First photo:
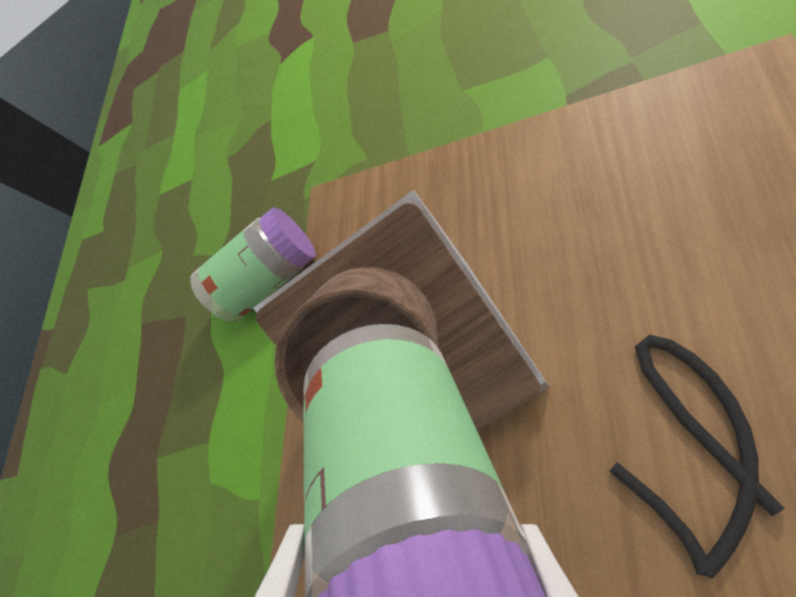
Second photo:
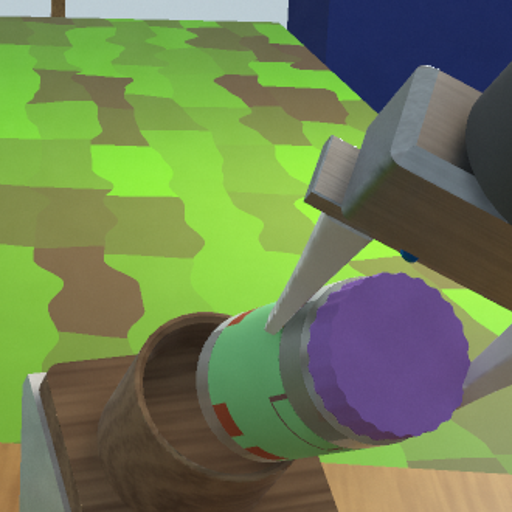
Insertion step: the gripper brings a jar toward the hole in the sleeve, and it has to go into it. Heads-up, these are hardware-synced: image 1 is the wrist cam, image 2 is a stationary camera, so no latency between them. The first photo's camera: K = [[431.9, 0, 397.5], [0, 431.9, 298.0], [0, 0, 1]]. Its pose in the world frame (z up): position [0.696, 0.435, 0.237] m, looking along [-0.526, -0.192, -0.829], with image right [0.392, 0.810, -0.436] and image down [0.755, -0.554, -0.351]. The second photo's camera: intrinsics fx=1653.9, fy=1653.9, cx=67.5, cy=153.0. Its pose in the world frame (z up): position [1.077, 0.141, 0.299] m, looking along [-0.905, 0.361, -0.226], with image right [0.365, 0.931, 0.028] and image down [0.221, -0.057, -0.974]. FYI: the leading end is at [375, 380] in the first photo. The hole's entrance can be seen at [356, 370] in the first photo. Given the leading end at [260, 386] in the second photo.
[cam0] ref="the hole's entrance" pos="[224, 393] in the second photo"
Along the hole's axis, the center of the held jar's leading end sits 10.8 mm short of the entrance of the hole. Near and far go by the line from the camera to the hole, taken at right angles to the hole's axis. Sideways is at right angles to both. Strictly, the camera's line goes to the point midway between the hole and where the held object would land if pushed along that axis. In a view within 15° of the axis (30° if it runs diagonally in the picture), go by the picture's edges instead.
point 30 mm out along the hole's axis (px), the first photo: [341, 411]
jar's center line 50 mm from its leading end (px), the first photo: [406, 515]
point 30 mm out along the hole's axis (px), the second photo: [257, 349]
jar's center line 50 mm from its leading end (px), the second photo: [342, 367]
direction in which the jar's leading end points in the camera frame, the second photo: [-0.38, 0.24, 0.89]
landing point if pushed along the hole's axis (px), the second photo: [248, 401]
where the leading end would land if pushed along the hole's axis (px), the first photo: [379, 367]
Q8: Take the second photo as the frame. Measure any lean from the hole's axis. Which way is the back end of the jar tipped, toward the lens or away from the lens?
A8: Toward the lens
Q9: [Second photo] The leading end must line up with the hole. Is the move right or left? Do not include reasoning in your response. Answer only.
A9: left
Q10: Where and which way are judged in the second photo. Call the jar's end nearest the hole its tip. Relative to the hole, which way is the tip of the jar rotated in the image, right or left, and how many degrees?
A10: Left, 18 degrees
